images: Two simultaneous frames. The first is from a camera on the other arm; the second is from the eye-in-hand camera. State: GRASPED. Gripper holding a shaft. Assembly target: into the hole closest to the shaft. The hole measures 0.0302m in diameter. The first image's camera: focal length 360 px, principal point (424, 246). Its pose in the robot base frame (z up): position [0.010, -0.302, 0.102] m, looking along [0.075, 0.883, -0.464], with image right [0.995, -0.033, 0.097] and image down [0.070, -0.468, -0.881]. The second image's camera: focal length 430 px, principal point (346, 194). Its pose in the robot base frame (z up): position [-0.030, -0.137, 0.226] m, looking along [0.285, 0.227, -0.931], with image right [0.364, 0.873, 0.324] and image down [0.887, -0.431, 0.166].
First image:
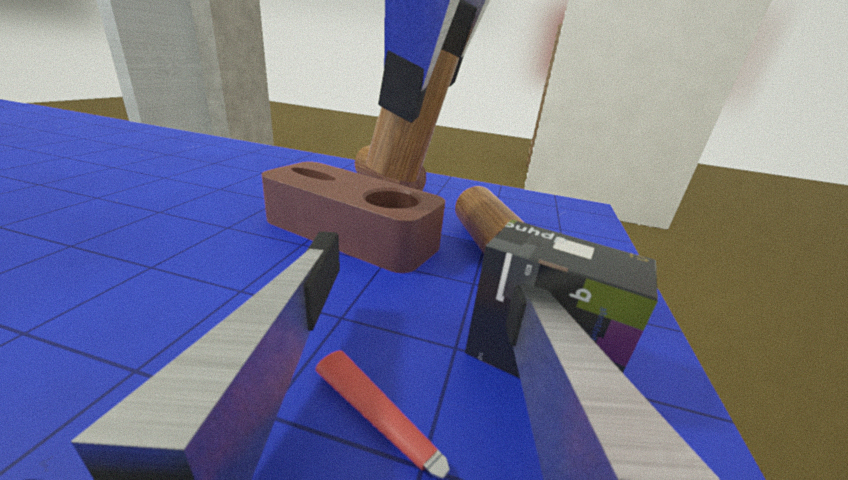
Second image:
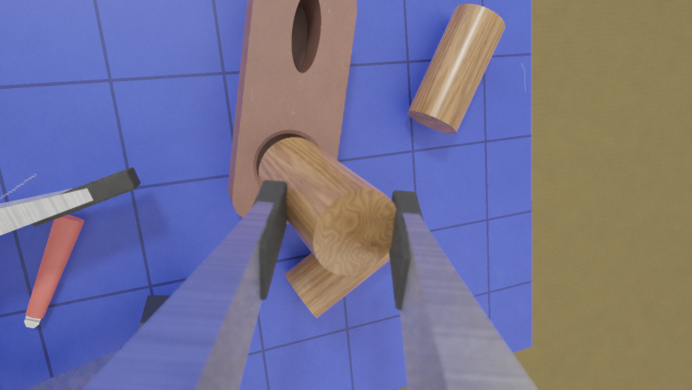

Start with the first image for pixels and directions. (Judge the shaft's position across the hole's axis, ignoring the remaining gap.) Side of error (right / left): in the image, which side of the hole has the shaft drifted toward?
Left
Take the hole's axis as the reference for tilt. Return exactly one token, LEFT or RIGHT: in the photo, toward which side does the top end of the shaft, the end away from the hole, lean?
RIGHT
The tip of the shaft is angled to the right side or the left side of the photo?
It is angled to the left side.
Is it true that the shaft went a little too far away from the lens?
No
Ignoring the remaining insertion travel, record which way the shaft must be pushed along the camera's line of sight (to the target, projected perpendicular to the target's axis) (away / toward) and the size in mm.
Away, 2.1 mm
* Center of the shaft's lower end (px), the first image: (392, 170)
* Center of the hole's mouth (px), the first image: (392, 197)
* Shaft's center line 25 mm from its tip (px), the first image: (406, 124)
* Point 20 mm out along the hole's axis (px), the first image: (394, 162)
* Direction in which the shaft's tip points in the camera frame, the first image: [-0.33, 0.85, 0.41]
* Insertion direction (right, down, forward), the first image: [-0.10, 0.88, 0.46]
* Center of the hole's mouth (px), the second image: (290, 166)
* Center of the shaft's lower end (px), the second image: (292, 170)
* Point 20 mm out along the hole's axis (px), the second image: (299, 171)
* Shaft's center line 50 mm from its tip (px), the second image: (341, 217)
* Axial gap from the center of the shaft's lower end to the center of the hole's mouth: 15.9 mm
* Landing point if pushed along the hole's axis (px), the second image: (285, 166)
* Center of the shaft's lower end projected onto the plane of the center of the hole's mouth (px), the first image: (390, 198)
